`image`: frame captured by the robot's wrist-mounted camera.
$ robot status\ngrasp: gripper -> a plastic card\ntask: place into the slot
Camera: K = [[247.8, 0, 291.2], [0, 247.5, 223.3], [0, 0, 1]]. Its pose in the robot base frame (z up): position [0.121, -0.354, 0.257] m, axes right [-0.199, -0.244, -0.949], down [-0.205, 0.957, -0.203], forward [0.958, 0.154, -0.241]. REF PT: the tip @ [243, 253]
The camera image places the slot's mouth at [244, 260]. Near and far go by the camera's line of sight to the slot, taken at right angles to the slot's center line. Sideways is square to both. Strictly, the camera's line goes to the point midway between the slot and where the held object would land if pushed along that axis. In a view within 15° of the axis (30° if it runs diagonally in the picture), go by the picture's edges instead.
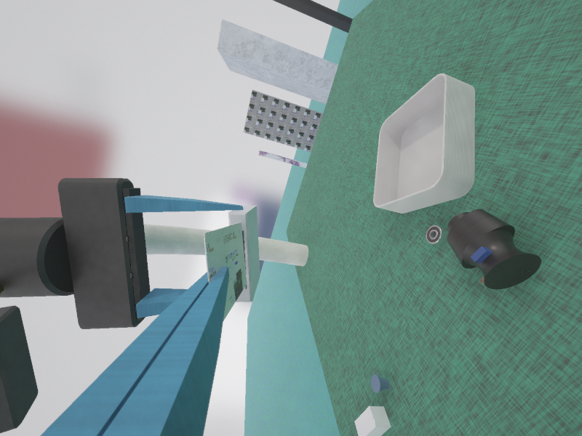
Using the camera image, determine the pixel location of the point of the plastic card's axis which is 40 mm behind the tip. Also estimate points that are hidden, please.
[231, 263]
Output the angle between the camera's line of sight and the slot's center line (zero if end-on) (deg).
20°
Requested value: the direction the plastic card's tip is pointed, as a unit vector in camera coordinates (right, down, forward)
[0.02, -0.07, 1.00]
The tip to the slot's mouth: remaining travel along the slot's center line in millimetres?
3 mm
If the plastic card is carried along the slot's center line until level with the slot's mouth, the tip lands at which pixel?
[244, 252]
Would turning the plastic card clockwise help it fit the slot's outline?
Yes.
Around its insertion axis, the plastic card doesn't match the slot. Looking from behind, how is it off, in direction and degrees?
Counter-clockwise by 3°
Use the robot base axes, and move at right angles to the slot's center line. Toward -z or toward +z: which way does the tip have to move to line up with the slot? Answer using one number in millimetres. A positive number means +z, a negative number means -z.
-2
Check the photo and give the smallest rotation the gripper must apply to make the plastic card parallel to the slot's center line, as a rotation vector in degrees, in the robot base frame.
[-1, -3, -5]
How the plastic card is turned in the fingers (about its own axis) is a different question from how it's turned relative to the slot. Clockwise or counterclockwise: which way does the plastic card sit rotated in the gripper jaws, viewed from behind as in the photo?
Counterclockwise
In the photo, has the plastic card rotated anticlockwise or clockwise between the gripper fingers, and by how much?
It has rotated 3° anticlockwise between the fingers.
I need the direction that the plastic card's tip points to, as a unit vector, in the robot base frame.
[0.97, 0.08, -0.24]
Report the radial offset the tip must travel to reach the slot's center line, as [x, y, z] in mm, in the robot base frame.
[-0.4, 7.5, -1.9]
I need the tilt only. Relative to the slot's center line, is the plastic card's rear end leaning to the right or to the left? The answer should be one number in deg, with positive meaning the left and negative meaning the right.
4
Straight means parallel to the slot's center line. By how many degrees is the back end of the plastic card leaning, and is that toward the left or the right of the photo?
4°, toward the left.
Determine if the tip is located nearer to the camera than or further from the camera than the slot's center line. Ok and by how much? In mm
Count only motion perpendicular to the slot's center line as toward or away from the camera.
nearer, 7 mm
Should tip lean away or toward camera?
toward
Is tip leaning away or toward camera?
away
